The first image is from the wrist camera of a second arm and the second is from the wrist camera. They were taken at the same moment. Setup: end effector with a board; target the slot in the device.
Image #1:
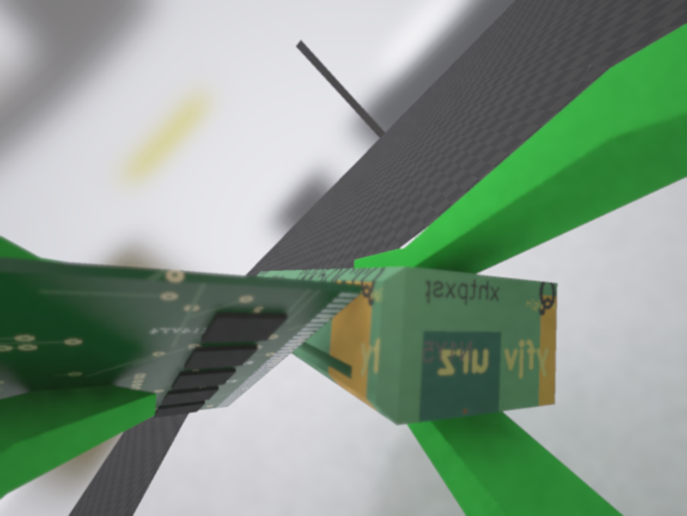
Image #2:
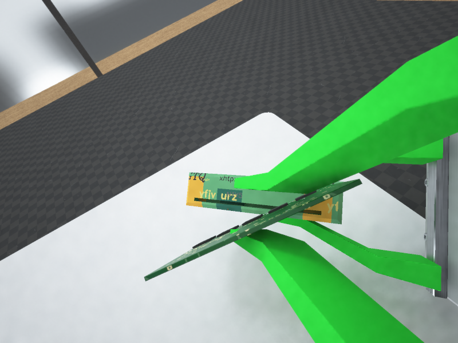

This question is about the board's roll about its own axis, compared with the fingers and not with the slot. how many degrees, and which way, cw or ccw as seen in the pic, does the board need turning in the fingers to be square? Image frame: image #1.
31° cw
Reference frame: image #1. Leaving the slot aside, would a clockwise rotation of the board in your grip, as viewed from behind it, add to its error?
No
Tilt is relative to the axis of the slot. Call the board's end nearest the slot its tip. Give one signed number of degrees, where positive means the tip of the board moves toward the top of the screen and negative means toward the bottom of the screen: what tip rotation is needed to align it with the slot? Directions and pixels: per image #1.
-2
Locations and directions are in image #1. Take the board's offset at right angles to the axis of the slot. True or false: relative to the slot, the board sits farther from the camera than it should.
False
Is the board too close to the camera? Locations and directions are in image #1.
Yes.
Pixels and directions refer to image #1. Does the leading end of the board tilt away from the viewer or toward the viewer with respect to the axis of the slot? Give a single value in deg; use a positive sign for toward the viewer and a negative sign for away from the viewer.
-7
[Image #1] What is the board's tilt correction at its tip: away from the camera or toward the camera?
The tip needs 7° toward the camera.
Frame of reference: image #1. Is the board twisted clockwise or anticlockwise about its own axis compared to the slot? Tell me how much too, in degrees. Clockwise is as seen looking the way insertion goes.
anticlockwise, 31 deg
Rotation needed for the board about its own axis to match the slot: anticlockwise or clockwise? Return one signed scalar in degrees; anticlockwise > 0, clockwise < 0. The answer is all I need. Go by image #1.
-31
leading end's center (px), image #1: (274, 364)
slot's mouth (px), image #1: (285, 335)
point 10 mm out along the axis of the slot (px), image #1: (246, 335)
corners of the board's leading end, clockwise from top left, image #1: (230, 399), (355, 288), (358, 297), (230, 405)
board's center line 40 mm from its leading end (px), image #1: (61, 379)
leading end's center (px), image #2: (261, 217)
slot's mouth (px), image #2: (251, 205)
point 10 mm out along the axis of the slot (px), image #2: (246, 206)
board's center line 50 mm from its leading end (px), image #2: (247, 230)
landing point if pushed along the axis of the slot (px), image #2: (263, 216)
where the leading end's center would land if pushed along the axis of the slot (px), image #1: (292, 363)
